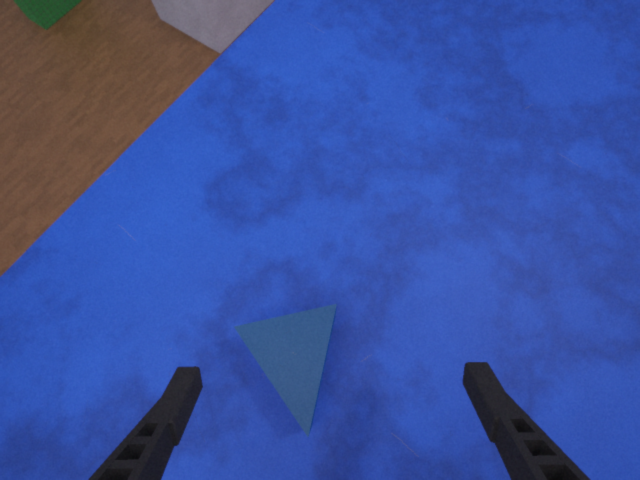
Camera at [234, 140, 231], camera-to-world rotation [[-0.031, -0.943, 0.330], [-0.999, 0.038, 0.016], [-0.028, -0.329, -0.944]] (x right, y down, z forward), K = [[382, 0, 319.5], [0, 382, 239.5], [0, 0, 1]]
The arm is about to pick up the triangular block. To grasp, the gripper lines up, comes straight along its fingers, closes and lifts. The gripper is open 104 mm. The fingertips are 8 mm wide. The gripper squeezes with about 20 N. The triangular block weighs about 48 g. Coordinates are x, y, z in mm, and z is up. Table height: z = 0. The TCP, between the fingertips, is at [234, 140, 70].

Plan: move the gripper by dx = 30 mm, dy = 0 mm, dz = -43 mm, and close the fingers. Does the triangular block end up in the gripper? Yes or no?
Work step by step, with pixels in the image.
Open fingertips: [231, 317] and [427, 314]
Their height above the table: 26 mm
Way in: clear.
The fingers overlap it by 14 mm from their tips.
Width at the pads: 53 mm
Once gripped, the pads press on it head-on.
Weight: about 48 g
Center of mass: [295, 354]
The pads can hold that.
Answer: Yes
